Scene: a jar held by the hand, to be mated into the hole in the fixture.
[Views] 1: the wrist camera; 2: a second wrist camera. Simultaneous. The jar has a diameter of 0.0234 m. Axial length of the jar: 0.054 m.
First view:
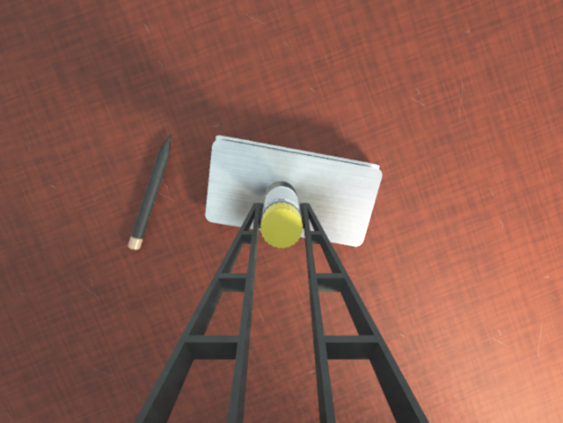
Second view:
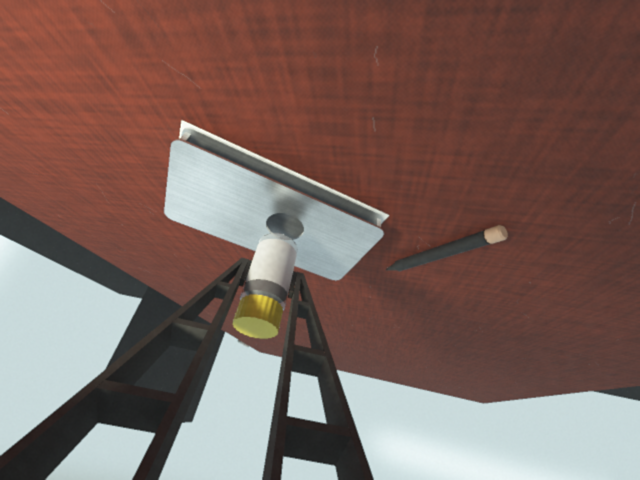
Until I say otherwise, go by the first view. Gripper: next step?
Shift the jar 0.6 mm left. Then guide it straight in.
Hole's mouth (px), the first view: [280, 196]
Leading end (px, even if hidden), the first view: [281, 201]
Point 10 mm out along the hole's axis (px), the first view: [280, 199]
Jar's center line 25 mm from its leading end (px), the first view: [281, 212]
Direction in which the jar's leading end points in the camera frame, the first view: [0.00, -0.30, 0.95]
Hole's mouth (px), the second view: [284, 227]
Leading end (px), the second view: [279, 244]
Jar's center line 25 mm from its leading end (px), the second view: [269, 278]
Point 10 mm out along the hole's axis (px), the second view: [281, 238]
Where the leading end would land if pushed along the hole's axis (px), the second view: [283, 226]
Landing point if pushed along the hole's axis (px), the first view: [281, 196]
